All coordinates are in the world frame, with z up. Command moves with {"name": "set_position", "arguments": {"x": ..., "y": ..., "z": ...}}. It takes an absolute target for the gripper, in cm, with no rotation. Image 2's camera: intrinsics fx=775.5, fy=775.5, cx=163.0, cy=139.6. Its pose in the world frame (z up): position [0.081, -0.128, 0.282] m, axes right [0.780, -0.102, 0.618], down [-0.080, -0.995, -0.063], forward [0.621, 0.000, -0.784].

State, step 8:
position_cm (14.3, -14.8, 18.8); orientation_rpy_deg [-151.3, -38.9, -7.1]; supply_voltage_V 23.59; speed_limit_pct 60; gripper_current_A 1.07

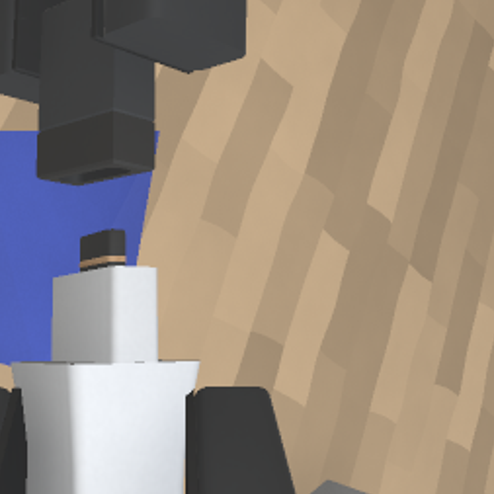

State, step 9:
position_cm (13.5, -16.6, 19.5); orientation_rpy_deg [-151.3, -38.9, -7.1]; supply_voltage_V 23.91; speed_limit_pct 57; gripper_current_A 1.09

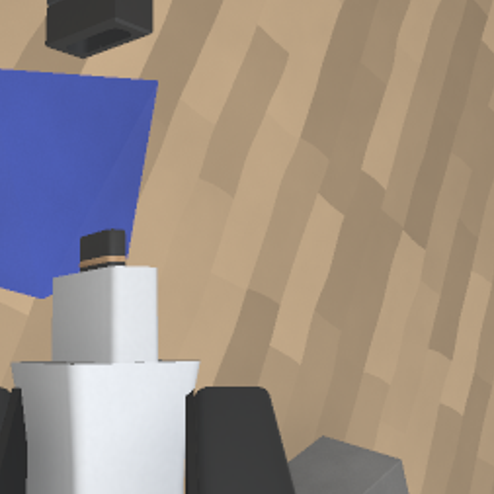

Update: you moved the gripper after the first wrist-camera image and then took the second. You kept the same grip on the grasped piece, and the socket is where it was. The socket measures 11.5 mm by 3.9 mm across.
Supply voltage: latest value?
23.91 V
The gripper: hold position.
{"name": "set_position", "arguments": {"x": 13.5, "y": -16.6, "z": 19.5}}
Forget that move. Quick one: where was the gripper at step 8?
(14.3, -14.8, 18.8)
